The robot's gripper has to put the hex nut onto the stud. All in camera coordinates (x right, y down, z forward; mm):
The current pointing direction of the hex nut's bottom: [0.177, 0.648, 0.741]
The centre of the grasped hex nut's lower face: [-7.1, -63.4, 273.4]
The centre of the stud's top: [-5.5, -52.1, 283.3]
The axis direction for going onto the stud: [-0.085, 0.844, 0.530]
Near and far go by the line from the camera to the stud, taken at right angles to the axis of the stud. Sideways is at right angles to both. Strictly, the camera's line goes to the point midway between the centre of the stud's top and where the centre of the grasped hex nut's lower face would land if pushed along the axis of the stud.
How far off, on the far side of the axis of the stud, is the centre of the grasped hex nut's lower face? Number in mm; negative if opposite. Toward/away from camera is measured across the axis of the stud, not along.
-2
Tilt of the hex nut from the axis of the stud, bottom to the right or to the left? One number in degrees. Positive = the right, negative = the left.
15
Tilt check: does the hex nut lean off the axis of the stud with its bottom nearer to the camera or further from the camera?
Further
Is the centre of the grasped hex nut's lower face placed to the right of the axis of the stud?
No
